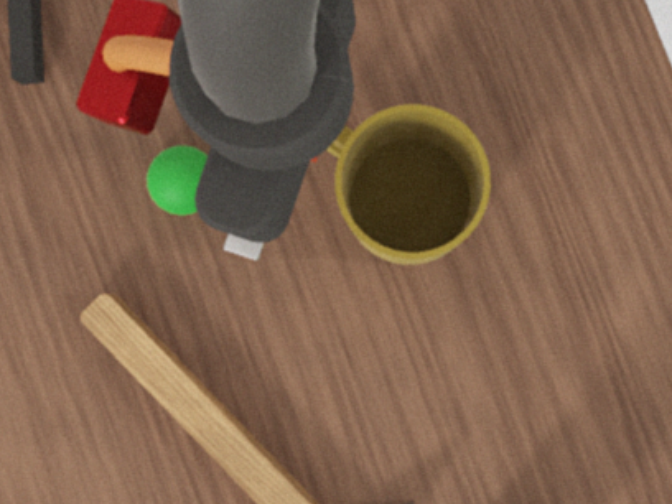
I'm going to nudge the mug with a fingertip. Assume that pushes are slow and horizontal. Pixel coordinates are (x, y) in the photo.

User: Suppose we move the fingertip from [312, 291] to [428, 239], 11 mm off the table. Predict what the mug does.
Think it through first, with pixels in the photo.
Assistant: In the photo, it goes mostly right.
The center of mass is at [402, 186]. Projected to the push's height, it's at [402, 192].
The push's line passes below the center of mass.
Pushing right, below the center of mass, turns it counterclockwise.
Answer: It slides, and turns counterclockwise by about 40° (seen from above).
